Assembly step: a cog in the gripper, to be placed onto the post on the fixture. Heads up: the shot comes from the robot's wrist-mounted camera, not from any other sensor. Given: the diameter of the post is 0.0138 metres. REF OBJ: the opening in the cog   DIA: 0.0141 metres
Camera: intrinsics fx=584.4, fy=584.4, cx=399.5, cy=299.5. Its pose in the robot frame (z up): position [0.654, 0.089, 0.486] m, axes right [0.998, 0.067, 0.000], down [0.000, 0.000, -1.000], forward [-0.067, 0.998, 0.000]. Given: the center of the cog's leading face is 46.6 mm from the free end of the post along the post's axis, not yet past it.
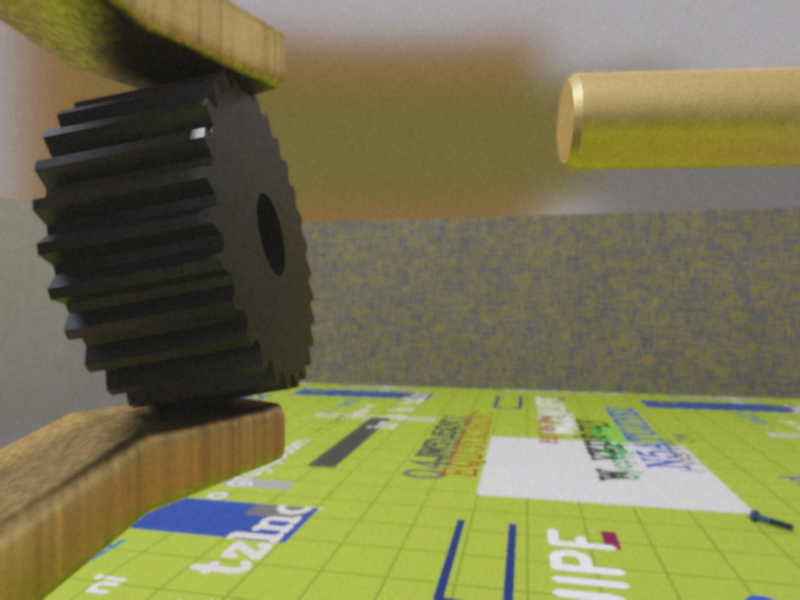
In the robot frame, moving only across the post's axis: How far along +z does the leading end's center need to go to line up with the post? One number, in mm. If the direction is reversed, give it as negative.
15.5

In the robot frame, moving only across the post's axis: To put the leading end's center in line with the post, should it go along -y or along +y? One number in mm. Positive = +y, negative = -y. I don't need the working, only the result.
-7.5

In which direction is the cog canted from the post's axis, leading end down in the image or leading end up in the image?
Up

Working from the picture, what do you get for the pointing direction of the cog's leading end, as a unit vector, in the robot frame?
[0.99, 0.00, 0.17]

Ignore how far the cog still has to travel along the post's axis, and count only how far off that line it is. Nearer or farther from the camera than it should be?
farther

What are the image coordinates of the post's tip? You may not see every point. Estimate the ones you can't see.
(565, 122)

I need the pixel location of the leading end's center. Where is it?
(271, 234)

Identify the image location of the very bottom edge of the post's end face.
(563, 163)

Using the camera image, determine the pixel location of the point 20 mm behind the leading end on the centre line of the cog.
(157, 255)

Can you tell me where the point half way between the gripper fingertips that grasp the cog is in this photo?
(238, 248)

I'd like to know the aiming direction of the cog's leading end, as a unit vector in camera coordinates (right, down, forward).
[0.98, -0.17, -0.07]

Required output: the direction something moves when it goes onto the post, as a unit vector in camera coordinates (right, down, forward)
[1.00, 0.00, -0.07]

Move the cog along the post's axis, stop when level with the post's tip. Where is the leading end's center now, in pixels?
(555, 232)

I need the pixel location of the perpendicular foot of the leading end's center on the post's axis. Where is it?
(258, 129)
